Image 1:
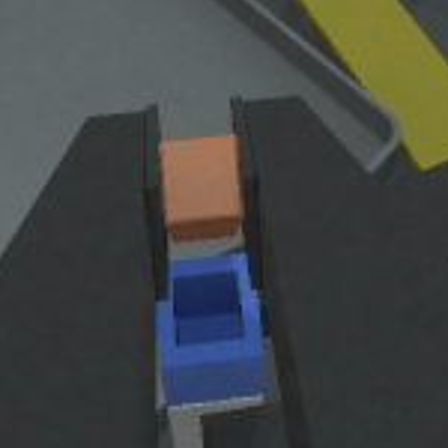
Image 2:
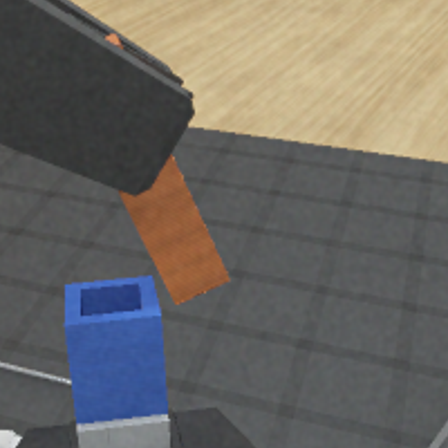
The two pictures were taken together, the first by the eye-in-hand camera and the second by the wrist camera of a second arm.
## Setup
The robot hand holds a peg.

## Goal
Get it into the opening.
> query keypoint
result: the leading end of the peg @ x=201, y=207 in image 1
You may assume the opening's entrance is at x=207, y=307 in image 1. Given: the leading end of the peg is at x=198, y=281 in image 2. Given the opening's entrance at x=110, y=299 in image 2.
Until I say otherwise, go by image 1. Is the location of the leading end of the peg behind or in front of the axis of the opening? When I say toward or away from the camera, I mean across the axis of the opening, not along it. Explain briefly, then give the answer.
Image 1: tip at x=201, y=207, opening at x=207, y=307
Image 2: tip at x=198, y=281, opening at x=110, y=299
Let g be the gap along the axis, d the offset away from image 1's camera, and s the offset to the right in image 1
s ≈ 0.4 mm
In image 1 it looks 13.3 mm out along the axis: 0.35 g + 0.94 d = 13.3
In image 2 it looks 1.3 mm out along the axis: 0.9 g - 0.44 s = 1.3
Solving: g = 1.6 mm, d = 13.5 mm
So: Behind
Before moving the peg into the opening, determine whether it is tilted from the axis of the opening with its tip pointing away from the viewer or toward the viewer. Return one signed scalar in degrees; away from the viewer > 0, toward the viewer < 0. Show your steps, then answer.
Tip at x=201, y=207
30 mm back along its center line: x=201, y=186
If it were straight, that would be at x=192, y=99
The difference has a component of 79.3 px toward the viewer
At about 7.5 px/mm, that's 79.3 / 7.5 = 10.6 mm
Its tail end leans asin(10.6 / 30) = 21° that way, so its tip points away from the viewer
So: 21
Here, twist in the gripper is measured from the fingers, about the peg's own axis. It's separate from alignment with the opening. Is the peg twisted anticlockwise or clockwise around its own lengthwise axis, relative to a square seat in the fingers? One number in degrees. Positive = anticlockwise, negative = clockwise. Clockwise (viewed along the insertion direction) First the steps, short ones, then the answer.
Across its tip, its midline runs from x=171, y=211 to x=232, y=204
Square in the fingers, that would run from x=171, y=211 to x=232, y=204
So it's rolled about 0°
So: 0
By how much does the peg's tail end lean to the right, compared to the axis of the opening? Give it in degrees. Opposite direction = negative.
0
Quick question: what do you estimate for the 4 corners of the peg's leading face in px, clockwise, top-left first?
x=168, y=179, x=229, y=172, x=235, y=236, x=173, y=243
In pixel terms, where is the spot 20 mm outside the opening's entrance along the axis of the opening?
x=201, y=246
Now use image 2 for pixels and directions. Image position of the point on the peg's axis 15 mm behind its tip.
x=158, y=198
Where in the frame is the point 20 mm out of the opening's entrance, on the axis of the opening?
x=98, y=173
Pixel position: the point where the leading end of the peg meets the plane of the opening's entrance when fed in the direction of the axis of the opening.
x=199, y=291
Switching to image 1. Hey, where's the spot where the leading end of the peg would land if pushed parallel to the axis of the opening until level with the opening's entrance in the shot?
x=202, y=212
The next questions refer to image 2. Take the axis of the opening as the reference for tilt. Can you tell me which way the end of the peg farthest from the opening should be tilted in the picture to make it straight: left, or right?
Right
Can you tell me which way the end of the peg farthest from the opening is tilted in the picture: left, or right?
Left
